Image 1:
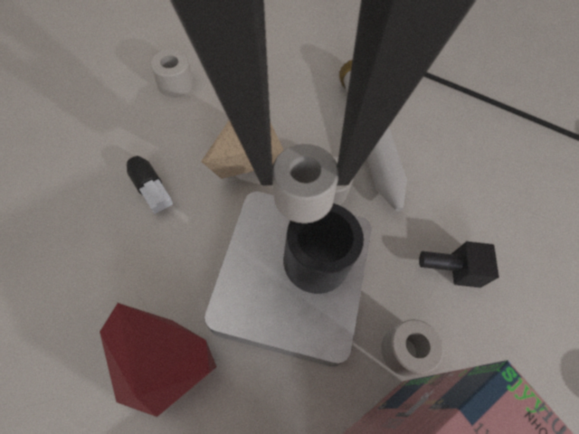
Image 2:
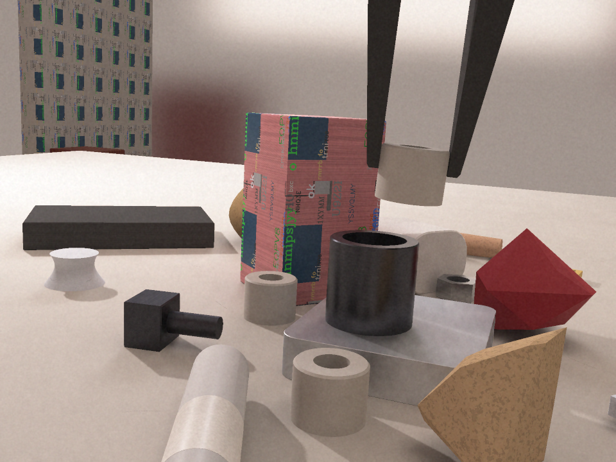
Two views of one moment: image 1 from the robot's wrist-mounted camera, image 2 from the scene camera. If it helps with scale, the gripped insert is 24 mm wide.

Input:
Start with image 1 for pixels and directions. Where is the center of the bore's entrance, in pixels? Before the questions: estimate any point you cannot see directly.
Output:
(325, 235)
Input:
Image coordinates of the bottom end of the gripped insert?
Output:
(303, 195)
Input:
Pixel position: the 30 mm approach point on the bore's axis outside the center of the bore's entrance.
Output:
(337, 202)
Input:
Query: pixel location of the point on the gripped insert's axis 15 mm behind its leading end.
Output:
(305, 175)
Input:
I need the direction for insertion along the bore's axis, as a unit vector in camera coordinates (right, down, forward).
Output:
[-0.06, 0.44, 0.89]
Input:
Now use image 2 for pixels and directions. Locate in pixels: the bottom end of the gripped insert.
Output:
(408, 199)
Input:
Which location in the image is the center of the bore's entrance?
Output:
(374, 238)
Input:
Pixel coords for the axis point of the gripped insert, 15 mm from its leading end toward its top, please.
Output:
(414, 157)
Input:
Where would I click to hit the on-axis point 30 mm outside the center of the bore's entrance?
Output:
(380, 159)
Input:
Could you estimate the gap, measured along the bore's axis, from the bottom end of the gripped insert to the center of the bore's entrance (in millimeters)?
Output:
17 mm
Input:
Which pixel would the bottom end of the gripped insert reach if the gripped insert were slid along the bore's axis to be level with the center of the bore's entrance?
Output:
(404, 246)
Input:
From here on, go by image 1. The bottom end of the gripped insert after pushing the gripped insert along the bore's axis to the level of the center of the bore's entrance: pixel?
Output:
(300, 214)
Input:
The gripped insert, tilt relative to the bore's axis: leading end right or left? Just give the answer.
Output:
Right
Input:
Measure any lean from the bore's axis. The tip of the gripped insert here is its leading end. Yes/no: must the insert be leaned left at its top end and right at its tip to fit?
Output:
no
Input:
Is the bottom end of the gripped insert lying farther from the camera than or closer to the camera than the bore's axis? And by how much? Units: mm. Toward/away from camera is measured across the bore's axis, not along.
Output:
Farther, 7 mm
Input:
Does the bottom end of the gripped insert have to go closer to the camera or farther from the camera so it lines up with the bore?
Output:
Closer
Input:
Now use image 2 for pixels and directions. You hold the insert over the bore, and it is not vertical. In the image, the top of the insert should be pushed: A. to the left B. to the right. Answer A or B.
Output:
A
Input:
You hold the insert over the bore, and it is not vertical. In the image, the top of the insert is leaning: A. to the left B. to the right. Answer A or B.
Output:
B
